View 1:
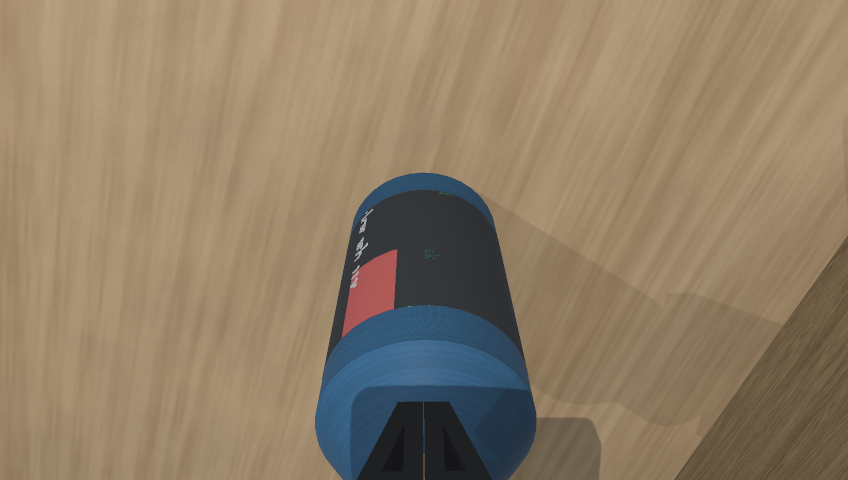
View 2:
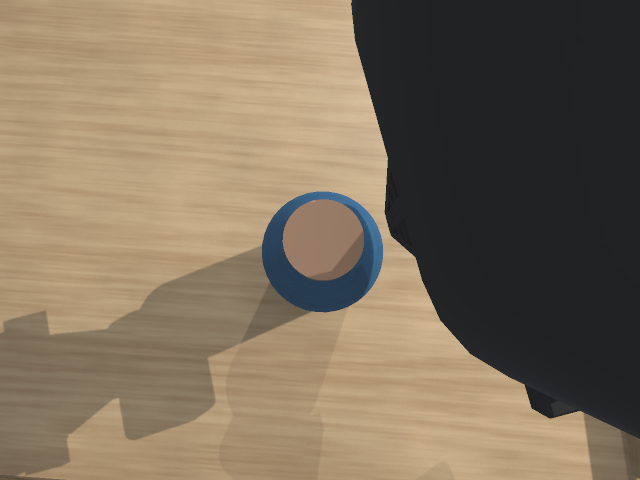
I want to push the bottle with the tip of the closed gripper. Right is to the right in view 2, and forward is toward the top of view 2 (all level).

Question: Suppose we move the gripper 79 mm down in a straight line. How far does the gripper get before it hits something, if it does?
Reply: About 31 mm
